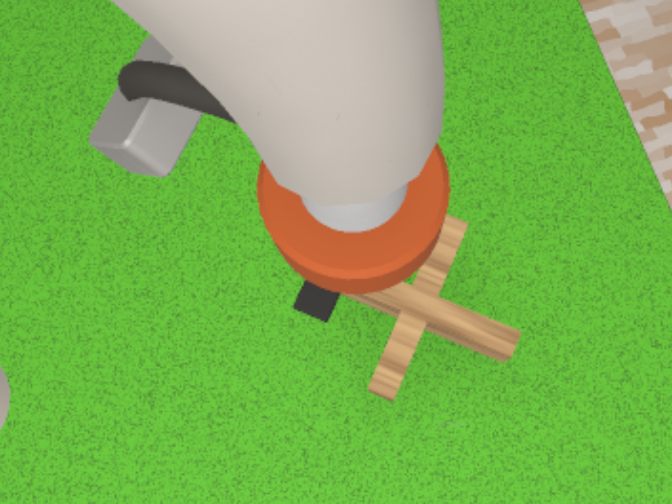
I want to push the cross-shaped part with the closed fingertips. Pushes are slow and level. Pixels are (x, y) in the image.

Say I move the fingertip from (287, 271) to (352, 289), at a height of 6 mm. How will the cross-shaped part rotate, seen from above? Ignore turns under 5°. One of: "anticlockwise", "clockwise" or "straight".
straight

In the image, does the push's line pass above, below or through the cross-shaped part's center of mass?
Through it

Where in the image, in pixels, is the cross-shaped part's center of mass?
(418, 308)

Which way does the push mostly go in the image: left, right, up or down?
right
